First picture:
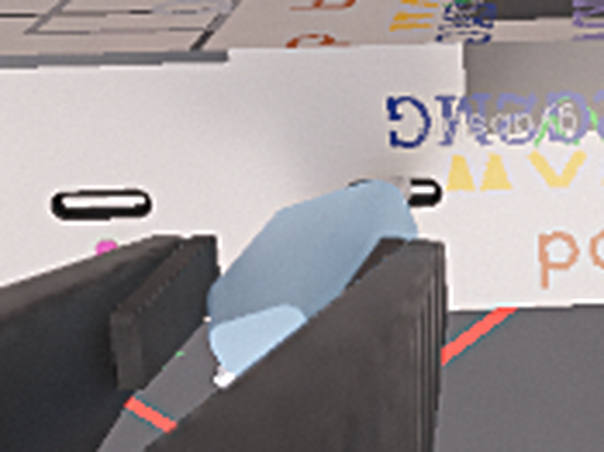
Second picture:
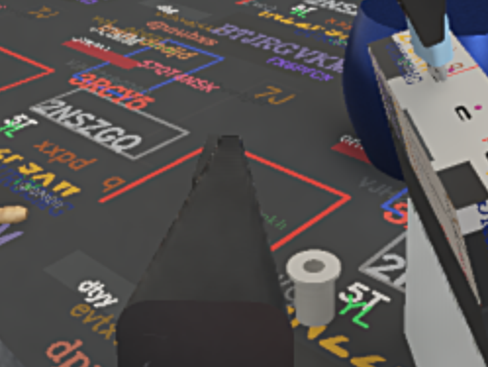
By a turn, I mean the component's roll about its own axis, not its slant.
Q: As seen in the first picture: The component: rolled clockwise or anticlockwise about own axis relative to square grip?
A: Anticlockwise
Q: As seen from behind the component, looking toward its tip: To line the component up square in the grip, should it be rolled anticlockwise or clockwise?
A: Clockwise
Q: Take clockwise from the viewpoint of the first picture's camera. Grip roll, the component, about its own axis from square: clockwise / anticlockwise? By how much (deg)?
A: 19.5° anticlockwise
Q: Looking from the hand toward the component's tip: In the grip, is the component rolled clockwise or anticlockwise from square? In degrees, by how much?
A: 19.5° anticlockwise
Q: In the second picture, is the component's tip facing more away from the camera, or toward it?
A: Away
